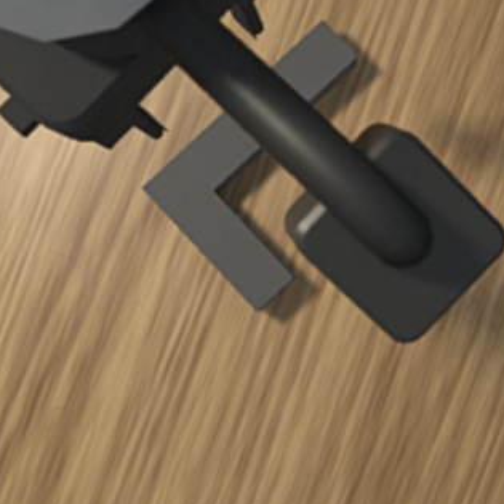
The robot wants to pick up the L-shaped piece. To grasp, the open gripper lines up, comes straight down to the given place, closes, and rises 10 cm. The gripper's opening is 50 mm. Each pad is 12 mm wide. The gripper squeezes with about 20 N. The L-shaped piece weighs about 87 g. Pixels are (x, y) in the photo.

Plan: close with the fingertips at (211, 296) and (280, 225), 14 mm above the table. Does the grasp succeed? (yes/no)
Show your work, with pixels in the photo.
Way in: clear.
The fingers overlap it by 7 mm from their tips.
Width at the pads: 25 mm
Once gripped, the pads press on it head-on.
Weight: about 87 g
Center of mass: (247, 166), 48 mm horizontally from the middle of where it's gripped
The pads can hold that.
Answer: yes
